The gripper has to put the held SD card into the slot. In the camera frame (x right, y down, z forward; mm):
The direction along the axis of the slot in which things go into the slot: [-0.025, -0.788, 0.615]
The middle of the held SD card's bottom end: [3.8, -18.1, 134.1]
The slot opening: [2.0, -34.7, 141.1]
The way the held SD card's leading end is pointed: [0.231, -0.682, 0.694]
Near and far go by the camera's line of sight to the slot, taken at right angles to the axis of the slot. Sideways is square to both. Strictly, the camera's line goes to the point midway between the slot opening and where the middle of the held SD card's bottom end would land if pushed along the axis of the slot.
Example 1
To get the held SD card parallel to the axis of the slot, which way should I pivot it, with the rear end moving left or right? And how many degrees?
Right, 14°
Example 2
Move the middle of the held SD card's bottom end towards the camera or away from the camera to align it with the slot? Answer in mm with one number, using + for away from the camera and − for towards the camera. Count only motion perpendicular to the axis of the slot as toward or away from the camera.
-4.7
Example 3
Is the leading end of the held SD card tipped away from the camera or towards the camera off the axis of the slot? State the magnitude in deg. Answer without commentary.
Away, 9°
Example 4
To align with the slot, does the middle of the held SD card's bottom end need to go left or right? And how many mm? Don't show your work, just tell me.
Left, 1.0 mm
